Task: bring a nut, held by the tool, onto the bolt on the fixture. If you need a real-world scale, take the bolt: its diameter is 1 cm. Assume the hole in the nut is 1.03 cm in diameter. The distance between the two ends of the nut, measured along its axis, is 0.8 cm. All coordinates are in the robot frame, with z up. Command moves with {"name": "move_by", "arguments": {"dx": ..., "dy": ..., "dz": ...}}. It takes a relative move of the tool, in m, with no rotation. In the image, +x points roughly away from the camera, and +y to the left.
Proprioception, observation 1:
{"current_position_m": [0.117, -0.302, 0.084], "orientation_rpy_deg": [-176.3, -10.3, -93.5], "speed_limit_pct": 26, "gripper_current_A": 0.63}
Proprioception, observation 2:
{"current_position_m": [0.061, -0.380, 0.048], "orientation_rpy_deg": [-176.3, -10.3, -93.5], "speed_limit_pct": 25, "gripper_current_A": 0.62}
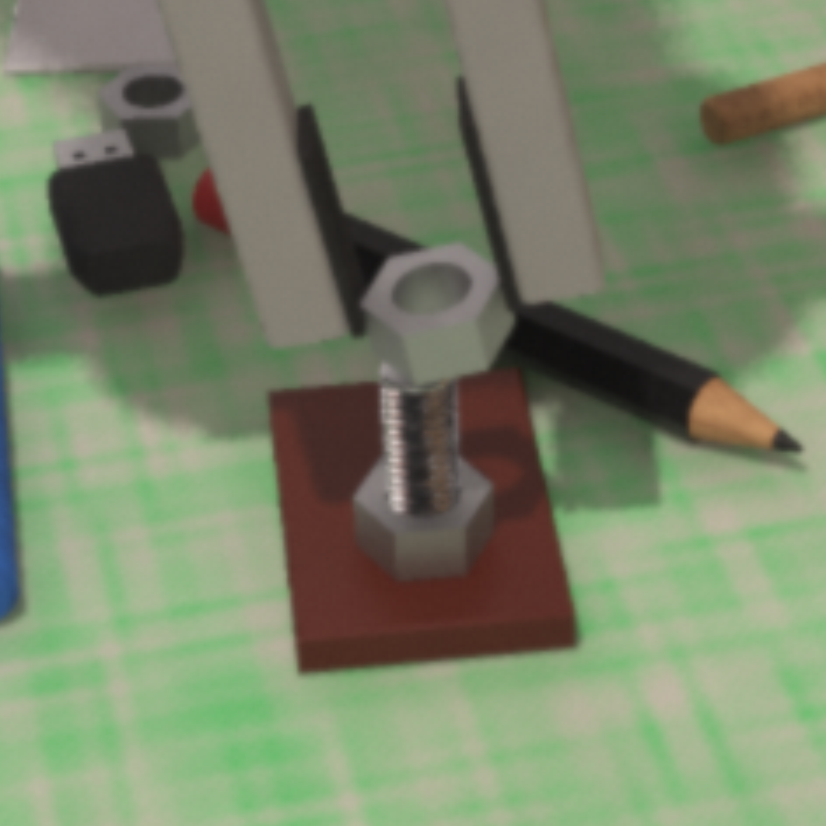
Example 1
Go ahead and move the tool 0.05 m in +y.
{"name": "move_by", "arguments": {"dx": 0.000, "dy": 0.050, "dz": 0.000}}
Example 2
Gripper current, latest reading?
0.62 A
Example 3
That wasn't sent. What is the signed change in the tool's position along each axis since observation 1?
[-0.056, -0.078, -0.036]
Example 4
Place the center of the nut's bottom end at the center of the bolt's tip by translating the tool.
{"name": "move_by", "arguments": {"dx": 0.002, "dy": 0.003, "dz": -0.005}}
